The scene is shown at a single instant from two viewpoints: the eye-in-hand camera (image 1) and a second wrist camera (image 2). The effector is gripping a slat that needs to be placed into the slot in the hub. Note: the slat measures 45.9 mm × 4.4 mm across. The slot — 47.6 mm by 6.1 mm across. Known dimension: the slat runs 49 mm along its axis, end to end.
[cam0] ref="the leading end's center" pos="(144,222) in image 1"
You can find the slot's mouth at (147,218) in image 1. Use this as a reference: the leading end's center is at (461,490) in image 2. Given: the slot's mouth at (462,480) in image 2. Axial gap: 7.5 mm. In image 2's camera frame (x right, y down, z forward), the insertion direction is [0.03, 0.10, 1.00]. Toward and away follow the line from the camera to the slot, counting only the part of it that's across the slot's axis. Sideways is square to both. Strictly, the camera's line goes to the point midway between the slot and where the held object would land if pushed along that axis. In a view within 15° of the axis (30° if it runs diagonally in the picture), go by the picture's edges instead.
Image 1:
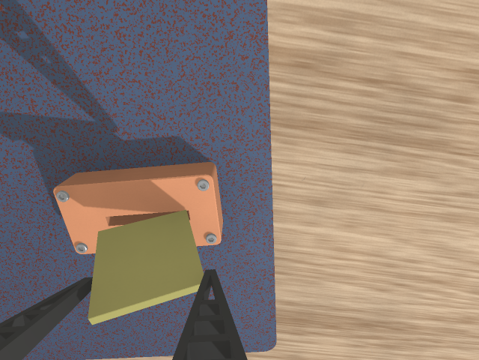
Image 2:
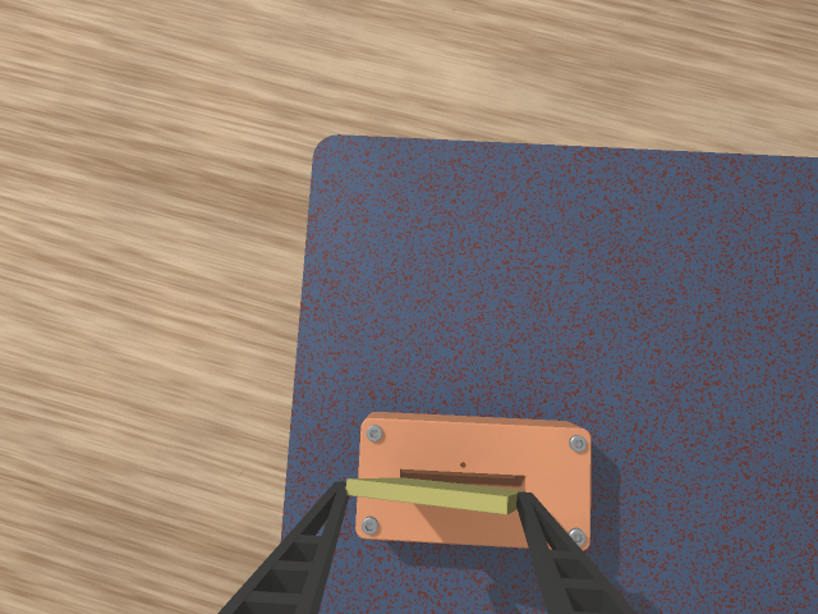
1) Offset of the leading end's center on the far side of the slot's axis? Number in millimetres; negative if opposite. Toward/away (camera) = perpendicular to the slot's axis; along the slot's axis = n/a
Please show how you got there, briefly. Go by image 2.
Image 2: leading end at (461,490), slot at (462,480)
Image 1: leading end at (144,222), slot at (147,218)
Let g be the gap along the axis, d the offset away from image 2's camera, and s the offset to the right in image 2
s ≈ -1.3 mm
In image 2 it looks 3.0 mm out along the axis: 0.26 g + 0.97 d + 0.01 s = 3.0
In image 1 it looks 2.9 mm out along the axis: 0.58 g - 0.44 d + 0.69 s = 2.9
Solving: g = 7.4 mm, d = 1.1 mm
Answer: 1.1
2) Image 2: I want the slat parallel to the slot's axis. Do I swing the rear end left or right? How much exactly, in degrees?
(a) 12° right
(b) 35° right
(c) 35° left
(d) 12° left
a
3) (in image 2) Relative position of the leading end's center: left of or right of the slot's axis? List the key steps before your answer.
Leading end at (461,490), slot at (462,480)
Gap along the axis ≈ 7.5 mm
Pushed straight in, it lands at (459,484)
Its miss has a component of 3.6 px left
Scale that way ≈ 2.64 px/mm
Offset = 3.6 / 2.64 = 1.4 mm
Answer: Left
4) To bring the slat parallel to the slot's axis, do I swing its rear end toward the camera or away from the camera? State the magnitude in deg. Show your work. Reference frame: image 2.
Leading end at (461,490)
30 mm back along its center line: (440,493)
If it were straight, that would be at (469,518)
The difference has a component of 30.7 px toward the camera
At about 3.41 px/mm, that's 30.7 / 3.41 = 9.0 mm
Its rear end leans asin(9.0 / 30) = 17° that way, so its leading end points away from the camera
Answer: Away, 17°
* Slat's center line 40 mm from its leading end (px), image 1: (149,283)
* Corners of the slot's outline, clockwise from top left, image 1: (105,216), (188,210), (190,219), (108,226)
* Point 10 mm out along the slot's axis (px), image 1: (142,228)
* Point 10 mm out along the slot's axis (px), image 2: (464,487)
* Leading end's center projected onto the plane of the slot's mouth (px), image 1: (148,215)
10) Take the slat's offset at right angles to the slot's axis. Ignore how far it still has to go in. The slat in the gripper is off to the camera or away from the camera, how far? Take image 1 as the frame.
To the camera, 1.7 mm.
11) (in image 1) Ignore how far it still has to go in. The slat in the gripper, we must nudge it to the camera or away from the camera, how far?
Away from the camera, 1.7 mm.
